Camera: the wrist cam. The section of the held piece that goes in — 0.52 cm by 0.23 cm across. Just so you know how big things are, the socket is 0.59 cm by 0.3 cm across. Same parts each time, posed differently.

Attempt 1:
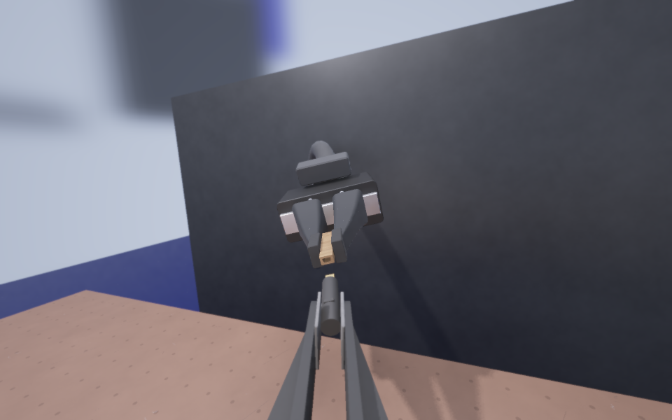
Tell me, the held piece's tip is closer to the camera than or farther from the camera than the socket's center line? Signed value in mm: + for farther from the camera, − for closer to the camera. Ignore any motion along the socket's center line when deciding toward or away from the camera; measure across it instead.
1
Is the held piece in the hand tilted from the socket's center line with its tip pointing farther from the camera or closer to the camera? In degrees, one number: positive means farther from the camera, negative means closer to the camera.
2

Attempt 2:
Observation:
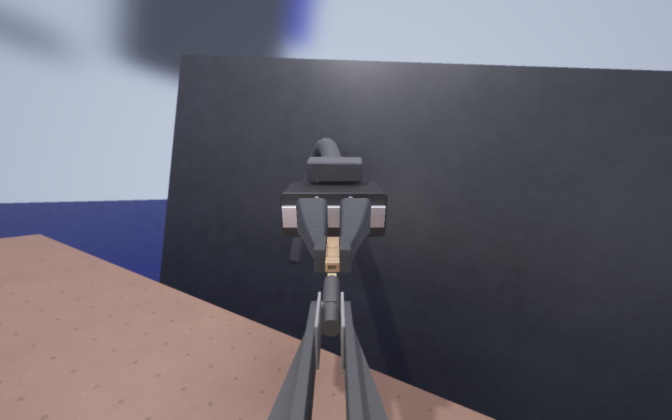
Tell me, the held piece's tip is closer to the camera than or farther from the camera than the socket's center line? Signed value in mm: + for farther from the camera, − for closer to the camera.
0
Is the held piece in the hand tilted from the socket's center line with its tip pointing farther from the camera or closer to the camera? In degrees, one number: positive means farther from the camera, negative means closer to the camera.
0

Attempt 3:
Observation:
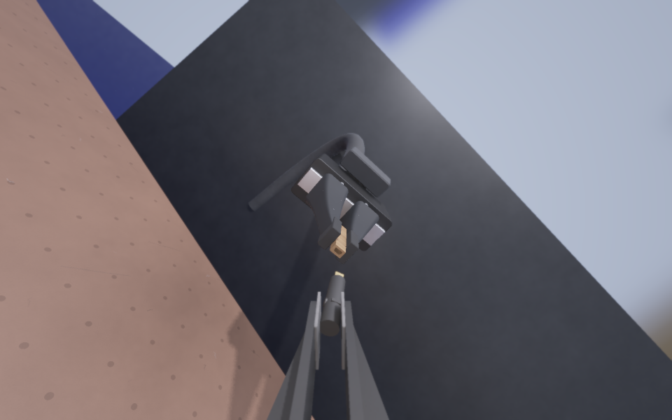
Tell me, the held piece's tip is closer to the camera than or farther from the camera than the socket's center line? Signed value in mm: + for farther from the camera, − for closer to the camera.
4
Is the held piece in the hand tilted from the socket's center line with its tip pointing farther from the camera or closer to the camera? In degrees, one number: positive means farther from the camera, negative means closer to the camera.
-1
